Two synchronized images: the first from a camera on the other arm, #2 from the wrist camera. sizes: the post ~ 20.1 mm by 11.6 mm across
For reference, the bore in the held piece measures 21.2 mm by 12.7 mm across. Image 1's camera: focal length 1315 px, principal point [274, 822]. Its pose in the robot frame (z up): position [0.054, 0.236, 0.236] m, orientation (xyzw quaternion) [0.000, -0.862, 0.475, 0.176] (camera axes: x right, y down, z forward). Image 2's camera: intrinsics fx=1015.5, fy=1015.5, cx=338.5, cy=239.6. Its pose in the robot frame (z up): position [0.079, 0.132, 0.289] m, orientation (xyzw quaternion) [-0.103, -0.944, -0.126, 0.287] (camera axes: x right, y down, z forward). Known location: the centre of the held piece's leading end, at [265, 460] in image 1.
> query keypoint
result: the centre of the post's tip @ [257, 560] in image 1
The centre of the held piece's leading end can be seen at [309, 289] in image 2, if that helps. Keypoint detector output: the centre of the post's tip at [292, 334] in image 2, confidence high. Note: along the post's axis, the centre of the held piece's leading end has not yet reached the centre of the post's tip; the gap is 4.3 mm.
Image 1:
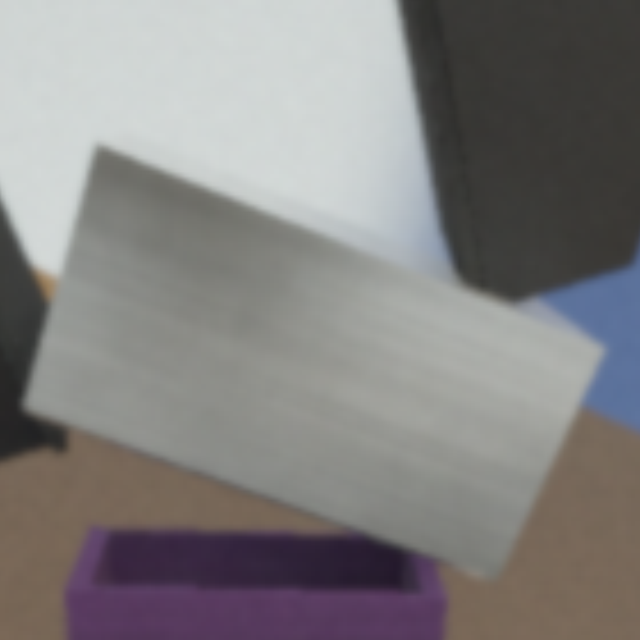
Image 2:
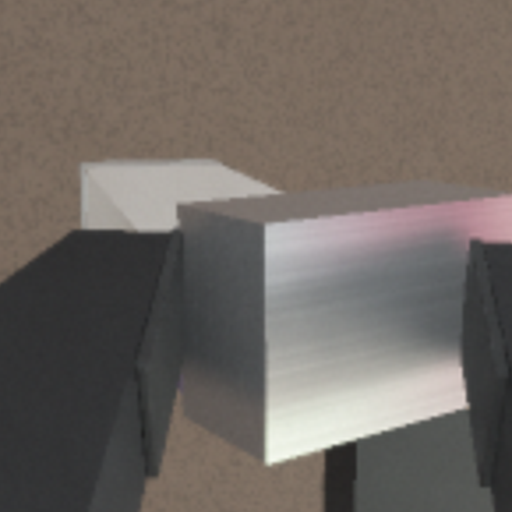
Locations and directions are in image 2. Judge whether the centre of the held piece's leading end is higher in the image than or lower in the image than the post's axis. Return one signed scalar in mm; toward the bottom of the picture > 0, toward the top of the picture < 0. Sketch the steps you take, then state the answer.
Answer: Leading end at [309, 289], post at [292, 334]
Gap along the axis ≈ 4.3 mm
Pushed straight on, it lands at [295, 279]
Its miss has a component of 54.8 px toward the top of the picture
Scale that way ≈ 10.43 px/mm
Offset = 54.8 / 10.43 = 5.3 mm
=> -5.3

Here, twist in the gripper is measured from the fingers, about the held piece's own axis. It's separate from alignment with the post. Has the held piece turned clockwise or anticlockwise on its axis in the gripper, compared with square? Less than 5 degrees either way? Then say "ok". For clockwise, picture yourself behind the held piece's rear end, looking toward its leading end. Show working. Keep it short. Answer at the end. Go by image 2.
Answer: Across its leading end, its midline runs from [308, 190] to [309, 384]
Square in the fingers, that would run from [312, 190] to [306, 385]
So it's rolled about 2° anticlockwise
=> ok

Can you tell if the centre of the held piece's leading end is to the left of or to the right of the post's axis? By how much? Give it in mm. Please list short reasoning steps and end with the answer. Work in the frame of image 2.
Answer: Leading end at [309, 289], post at [292, 334]
Gap along the axis ≈ 4.3 mm
Pushed straight on, it lands at [295, 279]
Its miss has a component of 4.0 px to the right
Scale that way ≈ 10.34 px/mm
Offset = 4.0 / 10.34 = 0.4 mm
=> Right, 0.4 mm

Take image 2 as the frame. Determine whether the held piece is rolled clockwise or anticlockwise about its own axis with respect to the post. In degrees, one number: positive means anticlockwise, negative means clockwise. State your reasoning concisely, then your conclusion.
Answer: Across its leading end, its midline runs from [308, 190] to [309, 384]
Matched to the post, that would run from [309, 190] to [308, 384]
So it's rolled about 1° anticlockwise
=> 1
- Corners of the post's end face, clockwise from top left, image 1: [90, 526], [424, 534], [448, 598], [64, 589]
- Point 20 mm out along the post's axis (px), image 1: [265, 161]
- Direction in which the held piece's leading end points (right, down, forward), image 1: [-0.35, 0.82, 0.45]
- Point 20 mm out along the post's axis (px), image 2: [365, 401]
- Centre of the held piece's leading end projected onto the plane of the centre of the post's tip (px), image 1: [263, 533]

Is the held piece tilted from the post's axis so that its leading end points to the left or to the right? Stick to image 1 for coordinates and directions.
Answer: Left

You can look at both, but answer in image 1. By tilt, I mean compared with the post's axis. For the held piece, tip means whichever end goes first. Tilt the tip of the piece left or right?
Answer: Right
